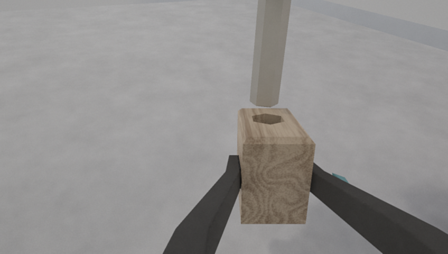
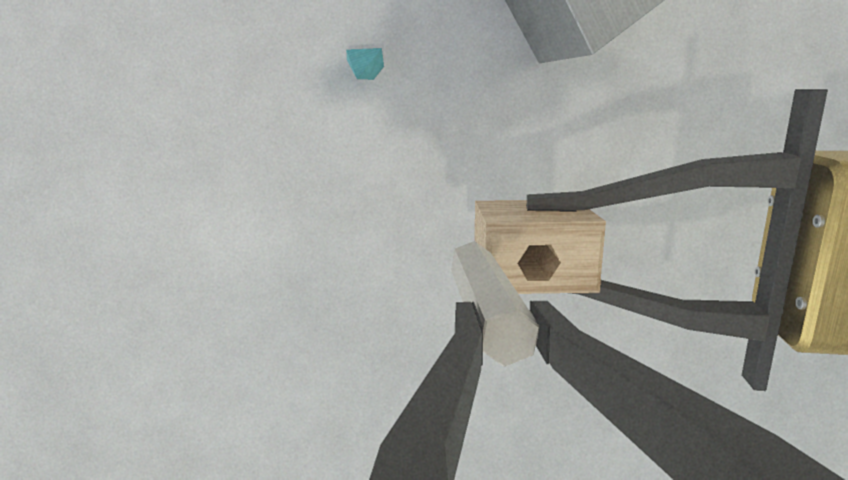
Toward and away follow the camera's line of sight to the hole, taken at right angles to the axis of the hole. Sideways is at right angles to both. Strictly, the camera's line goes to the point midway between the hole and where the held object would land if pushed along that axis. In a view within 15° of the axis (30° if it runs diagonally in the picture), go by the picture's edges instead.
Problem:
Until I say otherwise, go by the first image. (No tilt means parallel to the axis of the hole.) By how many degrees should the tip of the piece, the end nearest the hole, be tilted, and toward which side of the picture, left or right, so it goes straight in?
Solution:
3° to the right

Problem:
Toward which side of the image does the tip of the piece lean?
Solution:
Left

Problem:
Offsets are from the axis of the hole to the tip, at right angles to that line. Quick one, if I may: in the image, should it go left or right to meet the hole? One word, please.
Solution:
right

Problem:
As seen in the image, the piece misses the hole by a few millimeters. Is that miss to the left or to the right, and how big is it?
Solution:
To the left, 2.7 mm

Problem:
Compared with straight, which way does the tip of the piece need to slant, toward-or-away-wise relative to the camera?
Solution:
Toward the camera

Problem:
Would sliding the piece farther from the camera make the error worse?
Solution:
Yes

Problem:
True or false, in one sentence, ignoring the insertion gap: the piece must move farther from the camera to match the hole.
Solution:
False, it must not move farther from the camera.

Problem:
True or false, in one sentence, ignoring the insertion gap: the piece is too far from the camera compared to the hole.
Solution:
True, it is too far from the camera.
